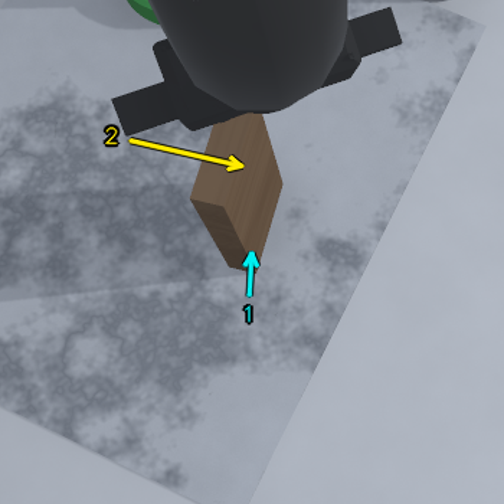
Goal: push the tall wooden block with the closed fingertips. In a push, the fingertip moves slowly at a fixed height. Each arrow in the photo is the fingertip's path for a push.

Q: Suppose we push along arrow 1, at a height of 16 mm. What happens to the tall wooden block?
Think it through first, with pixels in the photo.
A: The push goes from [249, 295] to [251, 253].
In the photo, it goes mostly up.
The center of mass is at [241, 190]. Projected to the push's height, it's at [252, 216].
The push's line passes through the center of mass.
Pushing up, through the center of mass, slides it with almost no turn.
Answer: It slides along with almost no turn.
